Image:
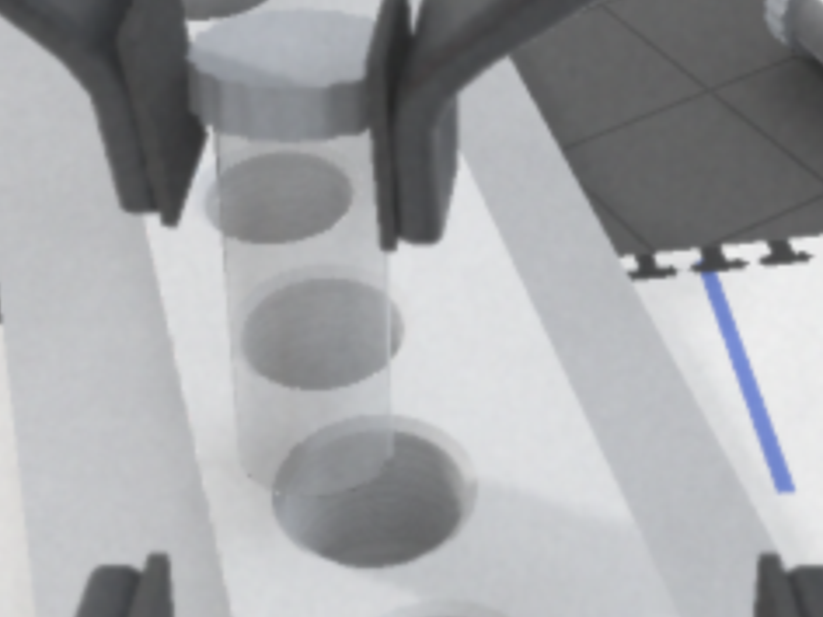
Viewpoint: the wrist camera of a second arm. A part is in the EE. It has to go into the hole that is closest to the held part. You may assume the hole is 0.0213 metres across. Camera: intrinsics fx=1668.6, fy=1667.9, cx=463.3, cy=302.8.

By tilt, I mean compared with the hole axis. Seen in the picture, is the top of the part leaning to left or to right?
right

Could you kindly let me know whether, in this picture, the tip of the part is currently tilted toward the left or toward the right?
The tip is tilted toward the left.

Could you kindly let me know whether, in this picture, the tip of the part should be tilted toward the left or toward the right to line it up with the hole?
The tip should be tilted toward the right.

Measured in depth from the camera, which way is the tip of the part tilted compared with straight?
Toward the camera

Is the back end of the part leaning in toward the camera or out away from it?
away

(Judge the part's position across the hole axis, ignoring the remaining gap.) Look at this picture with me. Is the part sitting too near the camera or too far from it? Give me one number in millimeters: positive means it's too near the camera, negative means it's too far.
-1.9 mm

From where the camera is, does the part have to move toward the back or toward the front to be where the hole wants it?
front

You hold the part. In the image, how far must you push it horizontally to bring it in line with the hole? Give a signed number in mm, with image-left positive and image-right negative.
-6.4 mm
